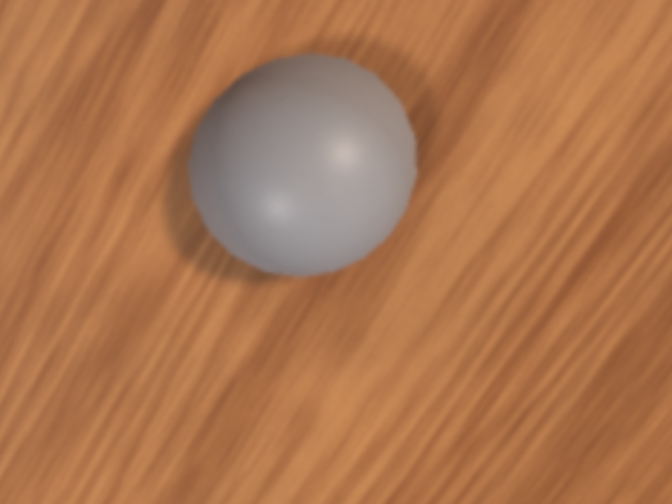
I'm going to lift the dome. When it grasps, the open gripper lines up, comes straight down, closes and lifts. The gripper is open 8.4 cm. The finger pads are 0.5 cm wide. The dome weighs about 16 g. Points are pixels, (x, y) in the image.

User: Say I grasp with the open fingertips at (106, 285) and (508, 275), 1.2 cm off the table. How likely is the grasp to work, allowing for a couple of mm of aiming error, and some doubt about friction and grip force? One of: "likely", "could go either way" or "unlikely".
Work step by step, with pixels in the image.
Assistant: Way in: clear.
The fingers overlap it by 0.2 cm from their tips.
They only catch its edge, so the first finger pushes it aside.
Answer: unlikely
